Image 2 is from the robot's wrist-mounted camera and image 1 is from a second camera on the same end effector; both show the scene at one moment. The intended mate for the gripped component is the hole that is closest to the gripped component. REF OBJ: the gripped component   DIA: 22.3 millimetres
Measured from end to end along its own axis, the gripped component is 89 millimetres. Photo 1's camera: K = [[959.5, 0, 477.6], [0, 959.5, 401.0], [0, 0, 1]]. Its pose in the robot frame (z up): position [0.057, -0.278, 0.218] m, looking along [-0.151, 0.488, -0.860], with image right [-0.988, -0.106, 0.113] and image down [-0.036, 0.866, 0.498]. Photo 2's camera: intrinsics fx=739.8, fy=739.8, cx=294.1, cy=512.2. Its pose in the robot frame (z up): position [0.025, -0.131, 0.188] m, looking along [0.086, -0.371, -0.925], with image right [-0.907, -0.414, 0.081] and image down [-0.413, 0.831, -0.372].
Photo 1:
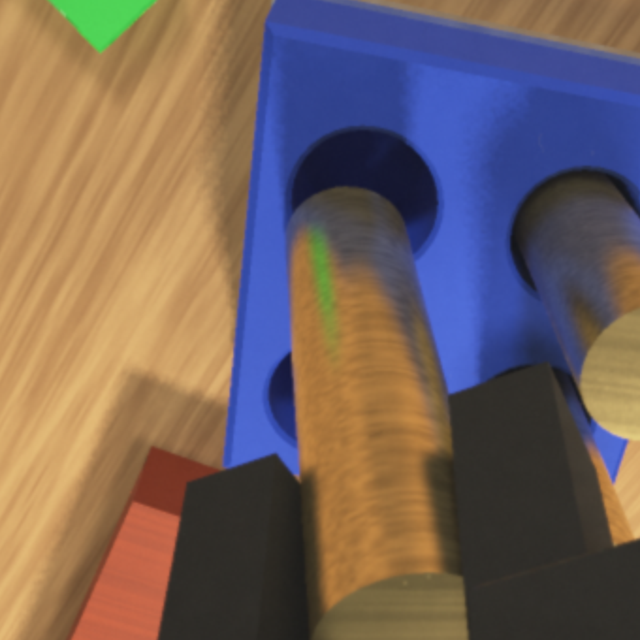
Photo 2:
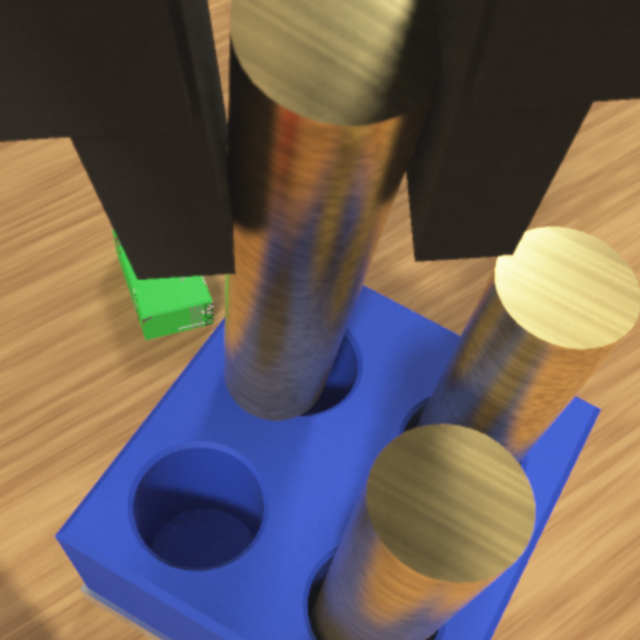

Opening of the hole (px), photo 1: (365, 205)
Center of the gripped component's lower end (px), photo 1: (346, 242)
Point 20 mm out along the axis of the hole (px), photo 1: (366, 244)
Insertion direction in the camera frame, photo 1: [-0.11, -0.50, 0.86]
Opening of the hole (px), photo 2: (299, 360)
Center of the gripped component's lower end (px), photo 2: (275, 372)
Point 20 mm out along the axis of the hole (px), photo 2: (308, 303)
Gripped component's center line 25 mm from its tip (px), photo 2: (285, 319)
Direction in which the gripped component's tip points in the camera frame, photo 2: [-0.10, 0.20, 0.97]
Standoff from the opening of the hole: 2.1 mm
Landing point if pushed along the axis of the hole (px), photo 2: (274, 377)
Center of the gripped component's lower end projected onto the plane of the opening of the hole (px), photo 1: (346, 238)

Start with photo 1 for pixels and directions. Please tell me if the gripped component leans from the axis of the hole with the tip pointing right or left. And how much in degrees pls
Left, 5°

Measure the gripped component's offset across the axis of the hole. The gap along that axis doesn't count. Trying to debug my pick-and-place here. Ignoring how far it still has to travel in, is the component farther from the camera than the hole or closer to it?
Farther

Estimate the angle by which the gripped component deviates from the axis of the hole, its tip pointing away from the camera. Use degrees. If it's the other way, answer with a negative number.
-9

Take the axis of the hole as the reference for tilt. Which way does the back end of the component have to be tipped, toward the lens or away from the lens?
Toward the lens
